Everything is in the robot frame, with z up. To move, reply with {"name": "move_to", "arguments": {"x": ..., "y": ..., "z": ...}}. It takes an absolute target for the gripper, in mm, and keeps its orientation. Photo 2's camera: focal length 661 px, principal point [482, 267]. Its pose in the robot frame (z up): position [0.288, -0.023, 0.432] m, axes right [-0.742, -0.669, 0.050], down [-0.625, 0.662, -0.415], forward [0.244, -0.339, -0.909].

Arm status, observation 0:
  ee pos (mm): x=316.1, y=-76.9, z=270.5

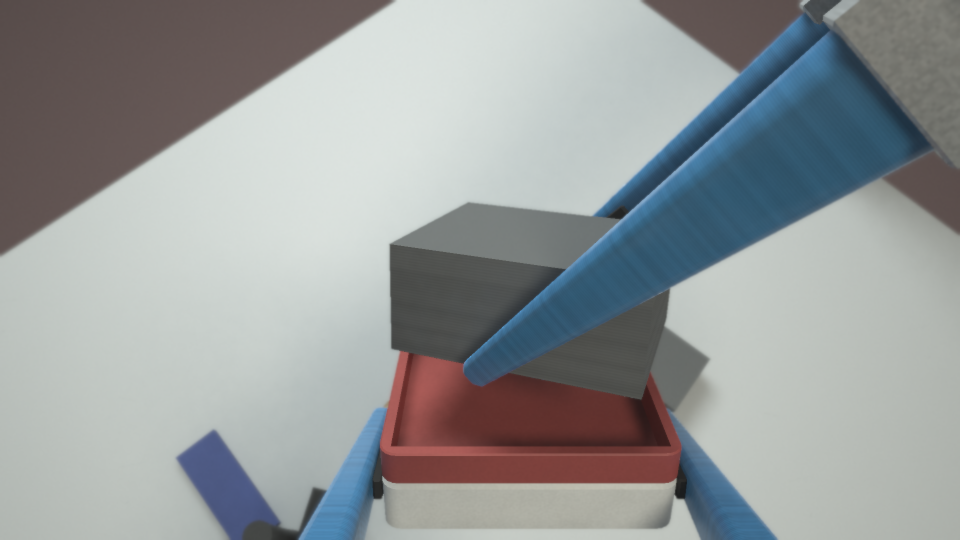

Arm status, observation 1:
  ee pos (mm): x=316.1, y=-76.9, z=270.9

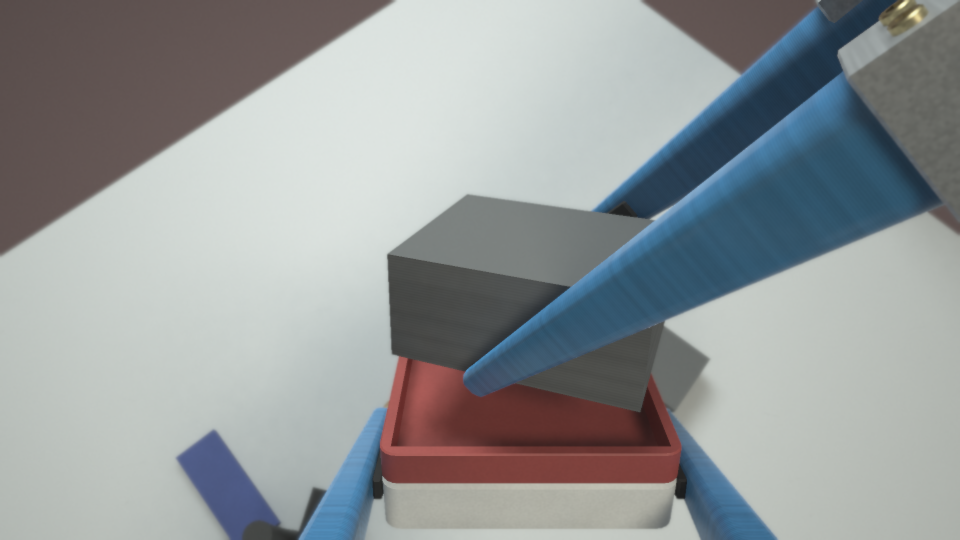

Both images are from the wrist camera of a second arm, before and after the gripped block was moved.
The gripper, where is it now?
x=316.1, y=-76.9, z=270.9

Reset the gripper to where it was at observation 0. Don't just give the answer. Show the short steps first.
Now at x=316.1, y=-76.9, z=270.9
Move by x=0.0, y=0.0, z=-0.4
x: 316.1 + 0.0 = 316.1
y: -76.9 + 0.0 = -76.9
z: 270.9 - 0.4 = 270.5
=> {"name": "move_to", "arguments": {"x": 316.1, "y": -76.9, "z": 270.5}}
